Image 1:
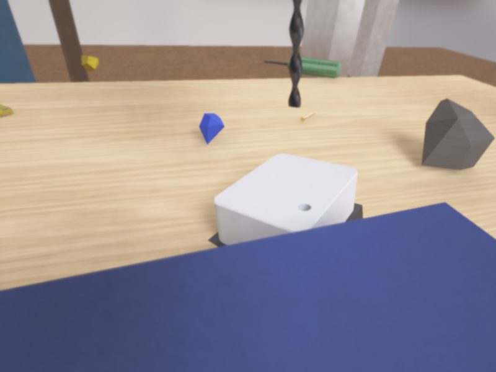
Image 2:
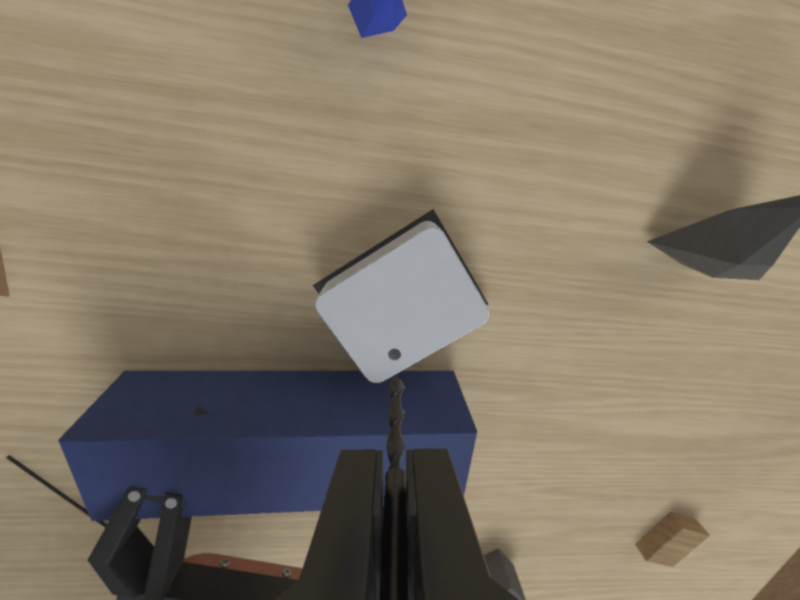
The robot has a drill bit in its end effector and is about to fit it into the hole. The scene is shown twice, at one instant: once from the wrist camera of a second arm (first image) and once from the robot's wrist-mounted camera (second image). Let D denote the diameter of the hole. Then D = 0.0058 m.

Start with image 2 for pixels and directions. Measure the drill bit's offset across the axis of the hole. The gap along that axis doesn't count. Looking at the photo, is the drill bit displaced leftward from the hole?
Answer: No
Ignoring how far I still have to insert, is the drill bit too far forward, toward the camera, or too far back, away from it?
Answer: It's too far forward.
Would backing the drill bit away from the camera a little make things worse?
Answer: No
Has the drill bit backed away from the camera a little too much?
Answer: No
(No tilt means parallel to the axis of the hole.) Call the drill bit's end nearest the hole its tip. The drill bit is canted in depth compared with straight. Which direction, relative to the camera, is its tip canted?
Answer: Toward the camera
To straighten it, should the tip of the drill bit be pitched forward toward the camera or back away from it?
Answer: The tip should be pitched back away from the camera.
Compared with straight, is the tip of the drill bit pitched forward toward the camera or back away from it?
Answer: The tip is pitched forward toward the camera.
